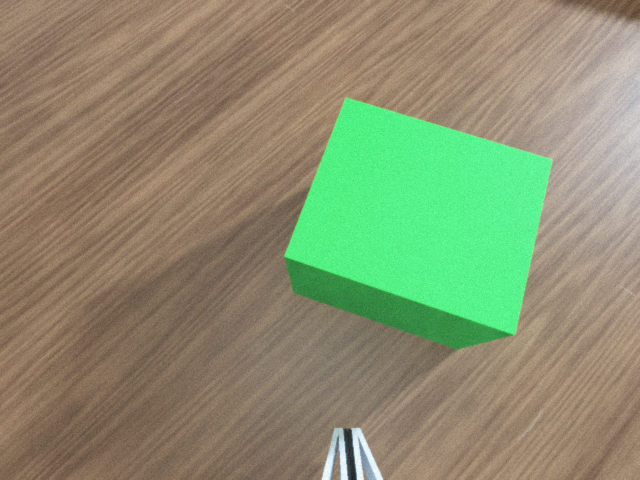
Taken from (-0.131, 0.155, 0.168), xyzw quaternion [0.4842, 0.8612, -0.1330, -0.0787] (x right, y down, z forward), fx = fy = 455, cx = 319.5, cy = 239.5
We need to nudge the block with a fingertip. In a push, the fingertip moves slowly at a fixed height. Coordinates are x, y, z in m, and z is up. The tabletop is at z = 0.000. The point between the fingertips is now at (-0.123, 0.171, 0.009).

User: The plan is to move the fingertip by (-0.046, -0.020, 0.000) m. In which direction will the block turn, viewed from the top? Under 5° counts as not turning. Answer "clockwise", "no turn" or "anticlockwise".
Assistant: clockwise

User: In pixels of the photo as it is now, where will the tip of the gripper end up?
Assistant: (363, 284)

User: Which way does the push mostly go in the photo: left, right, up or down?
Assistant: up

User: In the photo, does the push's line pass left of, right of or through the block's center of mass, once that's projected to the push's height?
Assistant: Left of it

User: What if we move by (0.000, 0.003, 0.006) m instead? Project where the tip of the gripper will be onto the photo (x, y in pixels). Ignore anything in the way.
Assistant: (355, 443)

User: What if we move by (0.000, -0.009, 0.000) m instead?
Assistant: (322, 419)

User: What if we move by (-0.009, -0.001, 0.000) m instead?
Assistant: (358, 409)

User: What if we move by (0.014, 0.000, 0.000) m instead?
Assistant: (324, 476)
